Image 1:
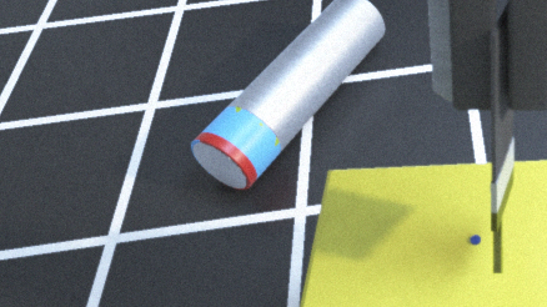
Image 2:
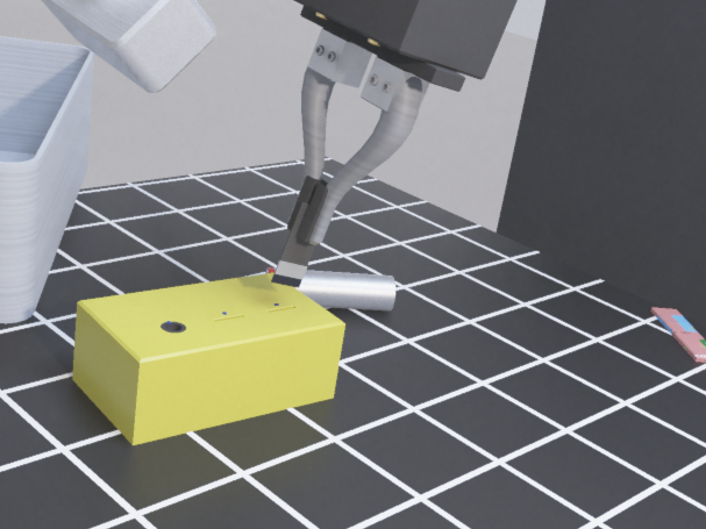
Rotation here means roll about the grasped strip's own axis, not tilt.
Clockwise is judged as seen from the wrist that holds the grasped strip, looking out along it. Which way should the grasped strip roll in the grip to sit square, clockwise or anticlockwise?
Anticlockwise
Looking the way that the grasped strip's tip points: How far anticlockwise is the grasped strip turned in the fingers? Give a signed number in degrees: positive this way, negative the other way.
-13
